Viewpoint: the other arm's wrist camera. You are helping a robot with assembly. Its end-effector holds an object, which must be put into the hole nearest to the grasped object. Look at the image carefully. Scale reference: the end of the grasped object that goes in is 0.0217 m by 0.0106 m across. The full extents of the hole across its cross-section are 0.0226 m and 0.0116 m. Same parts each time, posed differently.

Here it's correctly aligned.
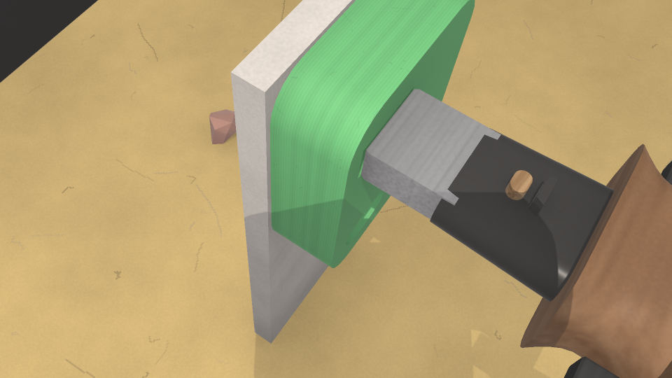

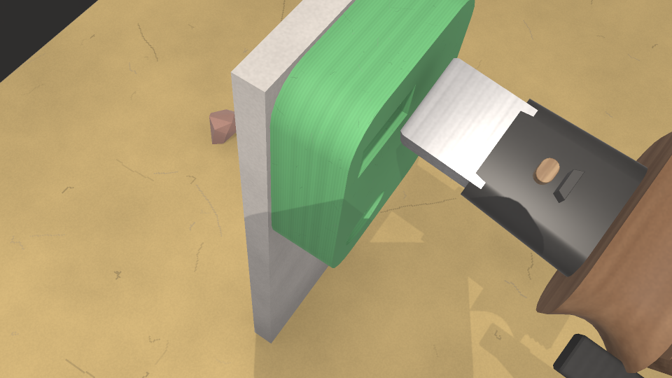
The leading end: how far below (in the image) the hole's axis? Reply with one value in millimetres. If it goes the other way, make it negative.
-11
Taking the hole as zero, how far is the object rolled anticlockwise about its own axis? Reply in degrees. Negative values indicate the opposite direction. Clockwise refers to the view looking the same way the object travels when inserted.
23.6
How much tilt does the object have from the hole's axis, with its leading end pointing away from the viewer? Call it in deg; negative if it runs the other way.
-2.8
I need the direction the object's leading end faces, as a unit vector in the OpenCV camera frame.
[-0.80, -0.58, 0.16]

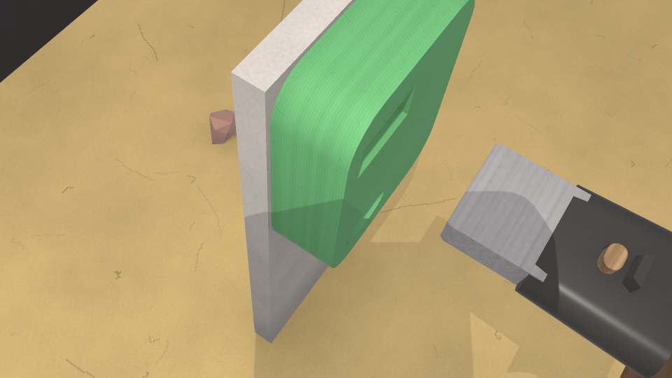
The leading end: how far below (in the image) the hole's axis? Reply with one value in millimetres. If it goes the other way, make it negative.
2
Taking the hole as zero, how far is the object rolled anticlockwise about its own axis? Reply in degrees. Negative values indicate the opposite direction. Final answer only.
10.4
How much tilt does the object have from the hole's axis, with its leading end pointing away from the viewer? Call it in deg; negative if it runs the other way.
-1.7
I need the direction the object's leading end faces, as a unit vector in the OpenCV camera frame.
[-0.84, -0.51, 0.19]

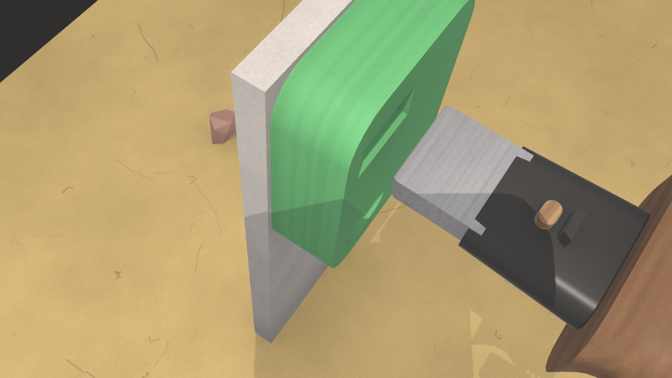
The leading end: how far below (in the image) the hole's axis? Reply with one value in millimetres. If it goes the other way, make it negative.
0
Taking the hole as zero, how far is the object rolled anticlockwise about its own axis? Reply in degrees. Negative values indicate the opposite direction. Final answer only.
11.5
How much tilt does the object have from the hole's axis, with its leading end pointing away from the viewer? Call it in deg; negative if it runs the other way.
0.1
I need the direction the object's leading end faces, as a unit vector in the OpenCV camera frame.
[-0.82, -0.53, 0.22]

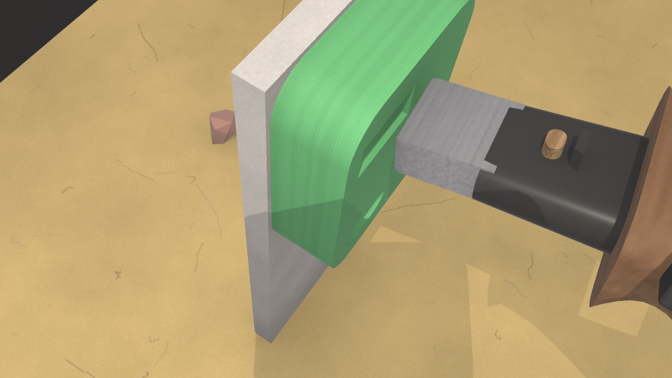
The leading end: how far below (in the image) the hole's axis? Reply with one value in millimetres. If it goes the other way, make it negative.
-5
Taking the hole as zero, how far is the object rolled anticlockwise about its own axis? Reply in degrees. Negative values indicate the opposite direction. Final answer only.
-4.5
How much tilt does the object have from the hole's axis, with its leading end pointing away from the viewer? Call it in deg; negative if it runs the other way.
3.7
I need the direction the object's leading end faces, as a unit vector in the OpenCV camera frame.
[-0.89, -0.33, 0.30]

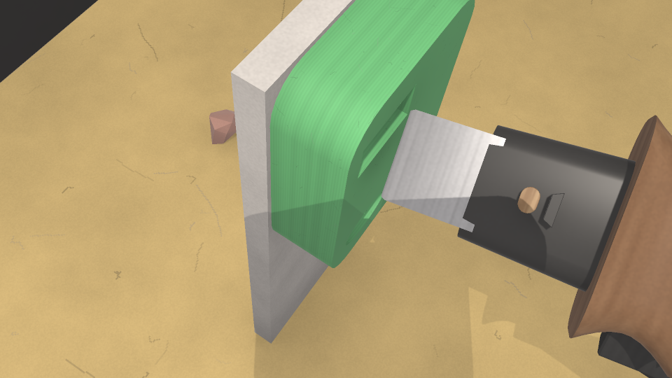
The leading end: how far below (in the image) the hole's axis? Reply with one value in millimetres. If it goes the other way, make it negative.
3
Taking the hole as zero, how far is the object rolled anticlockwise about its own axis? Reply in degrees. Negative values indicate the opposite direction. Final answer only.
36.7
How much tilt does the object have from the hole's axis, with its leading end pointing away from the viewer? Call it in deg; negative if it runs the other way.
2.5
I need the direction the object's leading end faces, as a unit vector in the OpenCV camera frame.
[-0.90, -0.33, 0.28]

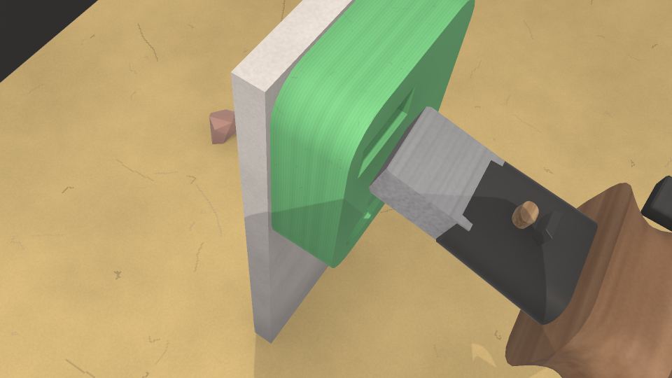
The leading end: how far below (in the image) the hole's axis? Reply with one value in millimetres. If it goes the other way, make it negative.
2
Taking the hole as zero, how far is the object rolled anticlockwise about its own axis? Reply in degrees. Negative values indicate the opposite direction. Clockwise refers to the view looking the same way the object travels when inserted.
-4.5
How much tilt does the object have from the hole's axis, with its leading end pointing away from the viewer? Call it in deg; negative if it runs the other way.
-14.7
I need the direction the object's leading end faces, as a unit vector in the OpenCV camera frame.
[-0.81, -0.59, -0.04]

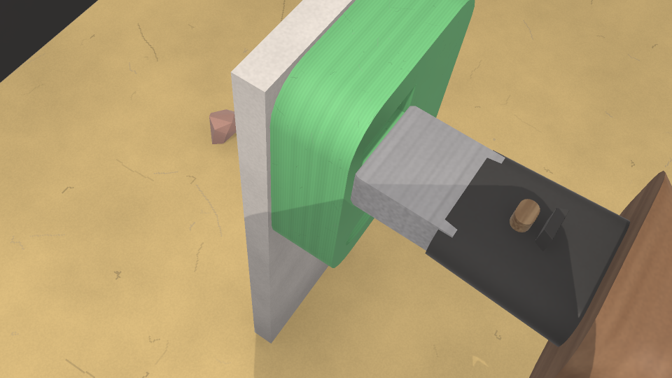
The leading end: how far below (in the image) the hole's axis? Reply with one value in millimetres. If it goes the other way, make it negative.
5
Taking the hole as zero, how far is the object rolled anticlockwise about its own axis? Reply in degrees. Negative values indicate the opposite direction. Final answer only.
0.0
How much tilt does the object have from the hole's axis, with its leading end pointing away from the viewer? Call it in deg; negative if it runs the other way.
0.5
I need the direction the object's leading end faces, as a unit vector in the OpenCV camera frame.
[-0.82, -0.52, 0.23]
